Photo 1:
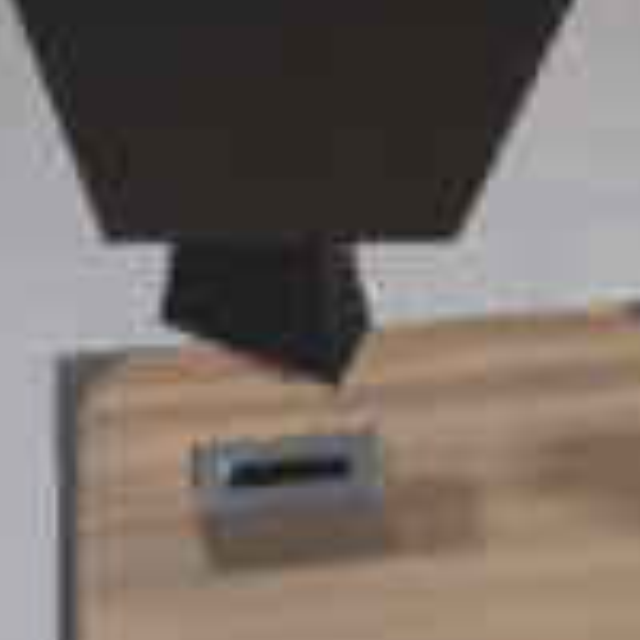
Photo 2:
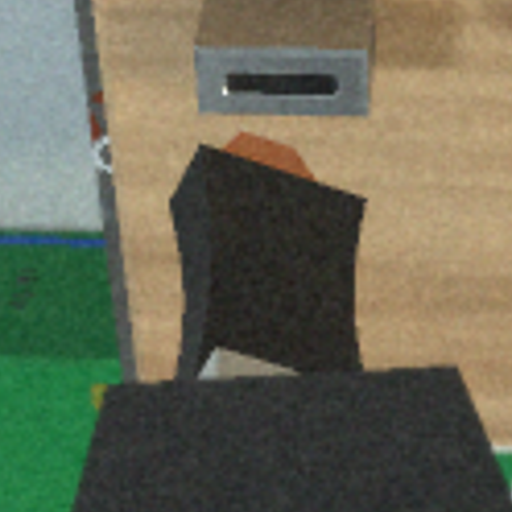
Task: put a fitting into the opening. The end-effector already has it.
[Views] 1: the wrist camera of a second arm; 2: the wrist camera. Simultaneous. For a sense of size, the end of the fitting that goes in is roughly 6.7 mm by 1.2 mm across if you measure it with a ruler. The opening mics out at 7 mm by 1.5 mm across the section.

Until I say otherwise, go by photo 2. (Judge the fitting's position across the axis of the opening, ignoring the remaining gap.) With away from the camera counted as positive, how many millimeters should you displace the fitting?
2 mm

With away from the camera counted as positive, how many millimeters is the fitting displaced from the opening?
-2 mm

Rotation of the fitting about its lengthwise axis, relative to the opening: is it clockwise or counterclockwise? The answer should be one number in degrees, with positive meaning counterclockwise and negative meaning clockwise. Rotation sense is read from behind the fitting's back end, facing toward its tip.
-26

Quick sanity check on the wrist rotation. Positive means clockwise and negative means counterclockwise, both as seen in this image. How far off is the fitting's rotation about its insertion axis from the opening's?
26°

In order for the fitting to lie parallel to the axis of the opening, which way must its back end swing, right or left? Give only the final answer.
Left

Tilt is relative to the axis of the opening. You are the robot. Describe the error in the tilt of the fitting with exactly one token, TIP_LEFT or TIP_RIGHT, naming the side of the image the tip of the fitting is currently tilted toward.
TIP_LEFT

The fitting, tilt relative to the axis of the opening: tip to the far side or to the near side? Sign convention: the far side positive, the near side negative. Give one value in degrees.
0
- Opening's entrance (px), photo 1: [288, 470]
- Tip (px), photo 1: [268, 372]
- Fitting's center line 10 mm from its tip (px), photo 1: [263, 270]
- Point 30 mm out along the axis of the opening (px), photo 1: [204, 148]
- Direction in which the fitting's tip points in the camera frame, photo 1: [-0.15, 0.47, 0.87]
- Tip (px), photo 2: [266, 143]
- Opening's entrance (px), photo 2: [280, 86]
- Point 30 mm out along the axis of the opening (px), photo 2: [221, 435]
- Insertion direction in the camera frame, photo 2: [0.15, -0.70, 0.70]
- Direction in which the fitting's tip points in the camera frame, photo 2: [0.04, -0.72, 0.69]
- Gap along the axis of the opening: 8 mm
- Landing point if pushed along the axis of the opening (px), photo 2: [280, 64]
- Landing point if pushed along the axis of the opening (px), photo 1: [287, 446]

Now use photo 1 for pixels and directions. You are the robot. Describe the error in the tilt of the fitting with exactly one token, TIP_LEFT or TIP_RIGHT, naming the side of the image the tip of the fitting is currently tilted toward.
TIP_LEFT
